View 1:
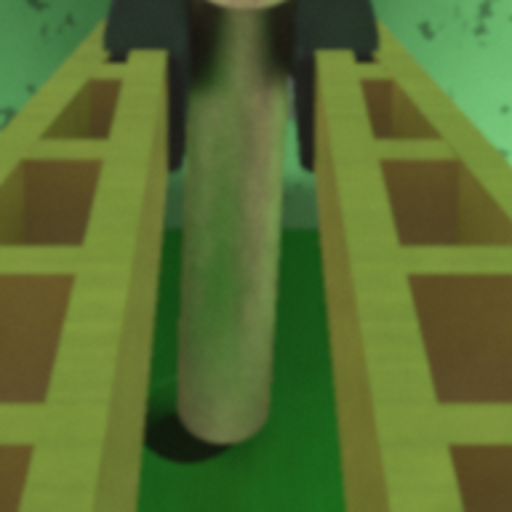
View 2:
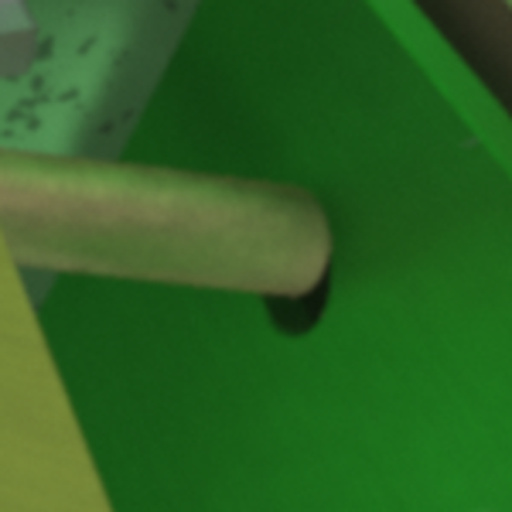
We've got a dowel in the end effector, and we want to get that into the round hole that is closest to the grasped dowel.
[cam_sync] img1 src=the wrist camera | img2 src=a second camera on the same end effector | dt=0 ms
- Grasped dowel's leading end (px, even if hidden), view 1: (222, 413)
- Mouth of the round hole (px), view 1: (189, 417)
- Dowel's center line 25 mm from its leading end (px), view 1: (231, 229)
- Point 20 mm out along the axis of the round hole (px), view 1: (186, 272)
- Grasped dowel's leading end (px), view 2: (303, 241)
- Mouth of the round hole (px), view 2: (290, 271)
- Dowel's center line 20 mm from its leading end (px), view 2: (125, 219)
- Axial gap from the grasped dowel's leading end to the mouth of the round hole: 0.3 mm
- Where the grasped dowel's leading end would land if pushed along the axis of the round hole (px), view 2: (305, 241)
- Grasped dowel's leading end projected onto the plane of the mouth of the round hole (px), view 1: (222, 415)

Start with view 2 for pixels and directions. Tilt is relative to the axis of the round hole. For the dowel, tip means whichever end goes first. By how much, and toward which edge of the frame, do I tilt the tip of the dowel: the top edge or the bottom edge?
1.9° toward the top edge

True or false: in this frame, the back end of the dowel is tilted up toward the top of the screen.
True

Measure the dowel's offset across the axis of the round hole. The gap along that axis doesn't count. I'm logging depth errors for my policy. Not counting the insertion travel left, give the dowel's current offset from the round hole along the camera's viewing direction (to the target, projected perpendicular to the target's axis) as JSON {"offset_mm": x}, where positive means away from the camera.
{"offset_mm": -2.2}

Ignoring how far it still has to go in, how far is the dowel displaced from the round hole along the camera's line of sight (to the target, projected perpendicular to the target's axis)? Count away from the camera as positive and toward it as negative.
-2.2 mm

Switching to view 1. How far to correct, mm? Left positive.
3.6 mm

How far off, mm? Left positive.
-3.6 mm
